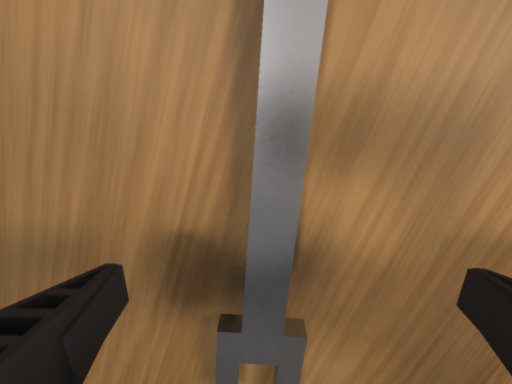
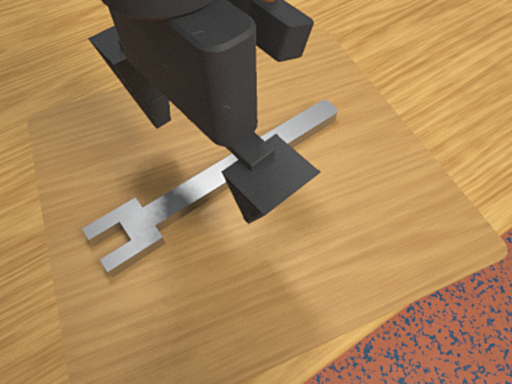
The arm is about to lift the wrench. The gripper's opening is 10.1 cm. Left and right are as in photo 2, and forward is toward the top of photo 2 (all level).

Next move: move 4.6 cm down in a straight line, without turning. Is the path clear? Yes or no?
No
